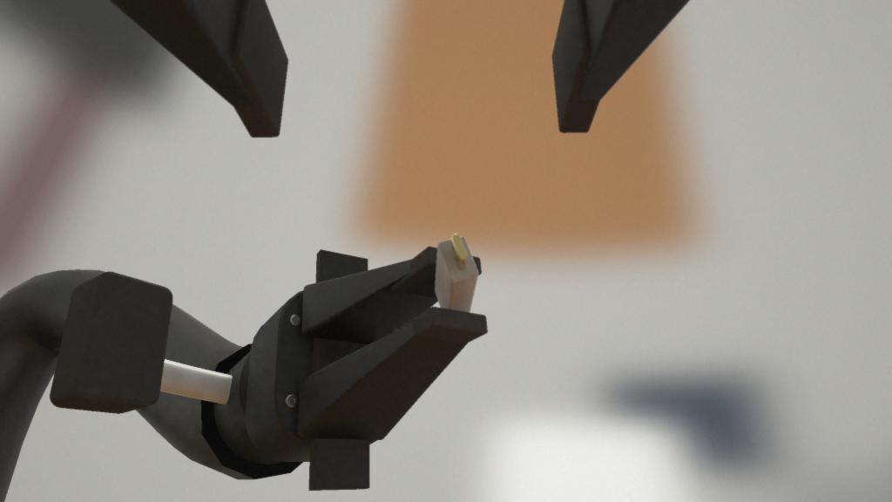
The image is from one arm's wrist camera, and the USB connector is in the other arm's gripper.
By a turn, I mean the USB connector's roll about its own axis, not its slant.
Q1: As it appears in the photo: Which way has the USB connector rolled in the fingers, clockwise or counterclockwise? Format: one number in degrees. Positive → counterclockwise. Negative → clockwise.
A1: 15
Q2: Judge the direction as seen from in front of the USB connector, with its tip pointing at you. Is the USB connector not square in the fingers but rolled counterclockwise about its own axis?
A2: yes
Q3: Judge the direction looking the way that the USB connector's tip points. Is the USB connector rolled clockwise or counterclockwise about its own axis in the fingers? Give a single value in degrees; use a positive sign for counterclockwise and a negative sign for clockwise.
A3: -15
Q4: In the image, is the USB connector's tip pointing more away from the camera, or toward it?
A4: toward
